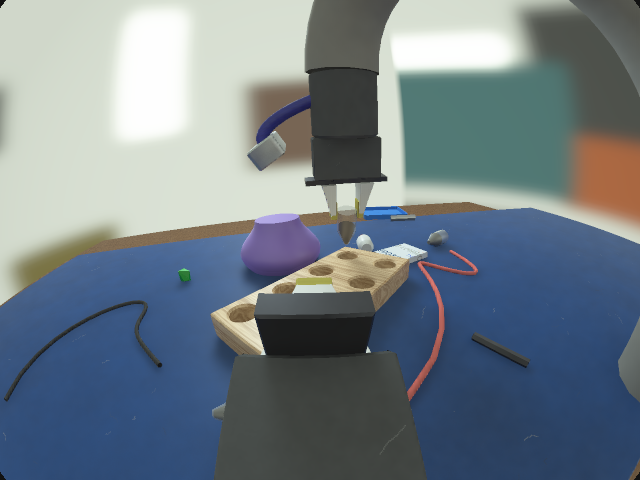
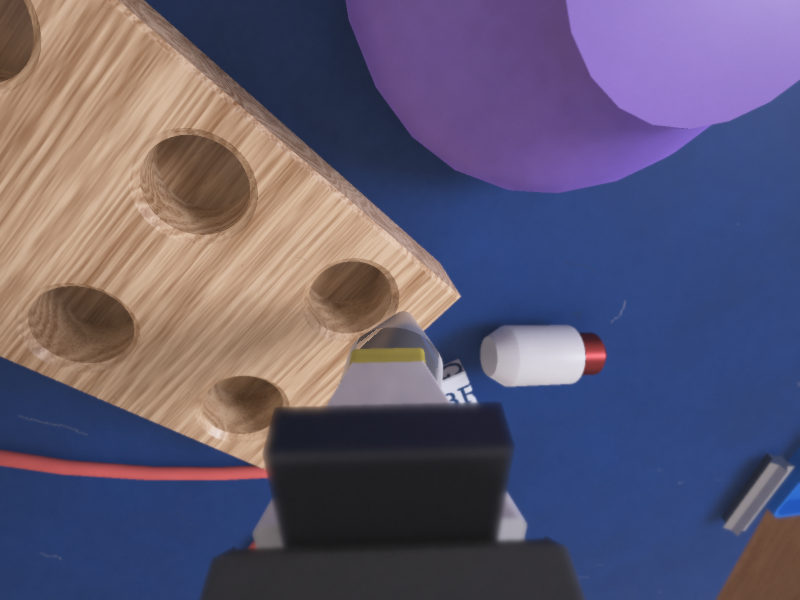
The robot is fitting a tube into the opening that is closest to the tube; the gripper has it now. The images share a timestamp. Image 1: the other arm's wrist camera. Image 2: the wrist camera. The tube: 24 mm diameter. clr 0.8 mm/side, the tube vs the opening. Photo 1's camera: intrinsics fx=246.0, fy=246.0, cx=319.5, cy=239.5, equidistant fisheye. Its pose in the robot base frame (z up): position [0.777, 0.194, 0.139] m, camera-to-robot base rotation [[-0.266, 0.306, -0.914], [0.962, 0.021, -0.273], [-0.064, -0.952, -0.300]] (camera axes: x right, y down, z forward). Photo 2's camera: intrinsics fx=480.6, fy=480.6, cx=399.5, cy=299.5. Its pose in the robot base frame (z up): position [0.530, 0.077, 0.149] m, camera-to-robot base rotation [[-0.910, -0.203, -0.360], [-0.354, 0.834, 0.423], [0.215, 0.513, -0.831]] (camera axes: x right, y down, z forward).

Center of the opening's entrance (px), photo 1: (347, 255)
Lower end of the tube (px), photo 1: (346, 243)
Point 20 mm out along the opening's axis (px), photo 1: (347, 240)
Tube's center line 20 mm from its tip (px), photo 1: (346, 230)
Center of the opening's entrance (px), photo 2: (351, 302)
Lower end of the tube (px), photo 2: (403, 320)
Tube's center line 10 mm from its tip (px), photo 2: (400, 340)
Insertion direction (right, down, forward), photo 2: [-0.21, -0.51, 0.83]
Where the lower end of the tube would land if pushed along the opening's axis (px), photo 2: (395, 299)
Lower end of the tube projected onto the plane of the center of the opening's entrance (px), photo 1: (346, 251)
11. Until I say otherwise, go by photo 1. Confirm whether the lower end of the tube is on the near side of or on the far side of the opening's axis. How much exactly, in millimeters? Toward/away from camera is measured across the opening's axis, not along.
13 mm to the far side
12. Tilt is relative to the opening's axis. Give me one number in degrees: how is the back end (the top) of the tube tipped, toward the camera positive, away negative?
+18°
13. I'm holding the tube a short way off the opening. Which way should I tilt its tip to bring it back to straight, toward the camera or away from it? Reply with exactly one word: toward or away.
toward
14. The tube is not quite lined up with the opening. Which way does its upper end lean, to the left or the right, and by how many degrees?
To the right, 3°
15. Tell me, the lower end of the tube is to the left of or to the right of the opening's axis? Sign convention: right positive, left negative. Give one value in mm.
-2
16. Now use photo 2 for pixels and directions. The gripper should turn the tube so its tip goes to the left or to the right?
So the tip goes to the left.
